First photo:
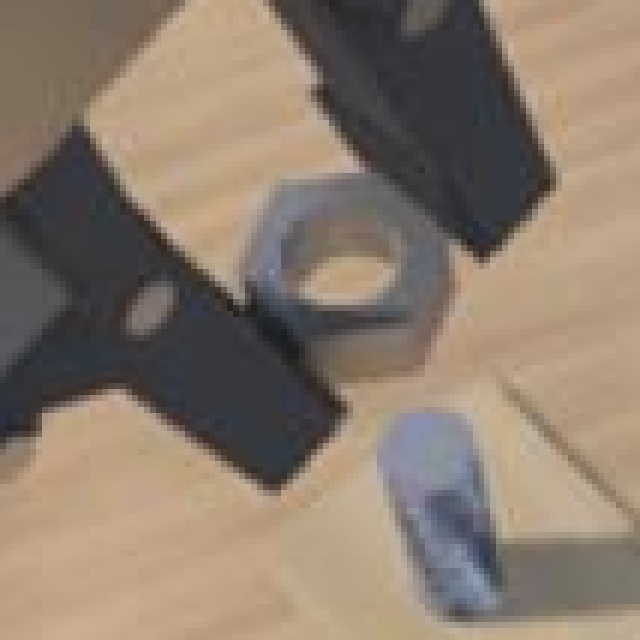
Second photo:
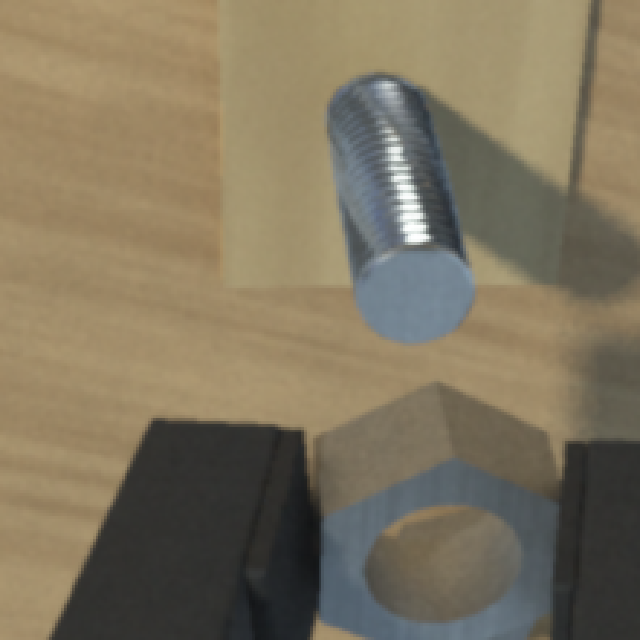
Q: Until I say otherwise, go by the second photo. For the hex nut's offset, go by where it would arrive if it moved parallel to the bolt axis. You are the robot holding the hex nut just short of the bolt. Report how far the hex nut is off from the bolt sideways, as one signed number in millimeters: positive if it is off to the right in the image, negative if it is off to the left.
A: -2.0 mm
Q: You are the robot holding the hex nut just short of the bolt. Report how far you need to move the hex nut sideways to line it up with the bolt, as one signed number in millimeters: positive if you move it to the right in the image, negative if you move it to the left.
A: +2.0 mm
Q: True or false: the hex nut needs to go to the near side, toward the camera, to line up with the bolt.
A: False
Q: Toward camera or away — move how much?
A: 2.1 mm away from the camera.
